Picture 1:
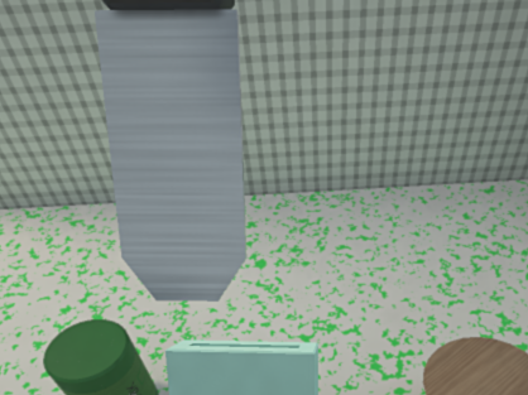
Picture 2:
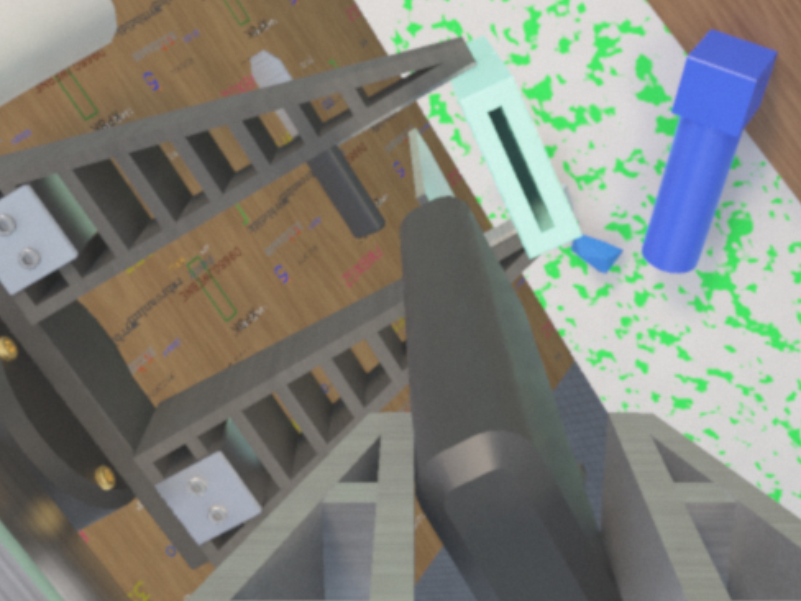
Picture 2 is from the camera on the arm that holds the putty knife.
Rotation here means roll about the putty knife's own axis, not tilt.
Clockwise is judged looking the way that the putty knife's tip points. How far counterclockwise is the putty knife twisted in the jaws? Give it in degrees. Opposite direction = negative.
28

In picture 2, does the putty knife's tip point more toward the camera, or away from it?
away

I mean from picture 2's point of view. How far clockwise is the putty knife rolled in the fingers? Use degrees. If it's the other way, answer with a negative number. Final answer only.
-28

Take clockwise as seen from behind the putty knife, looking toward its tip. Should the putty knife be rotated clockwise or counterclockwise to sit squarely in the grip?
clockwise
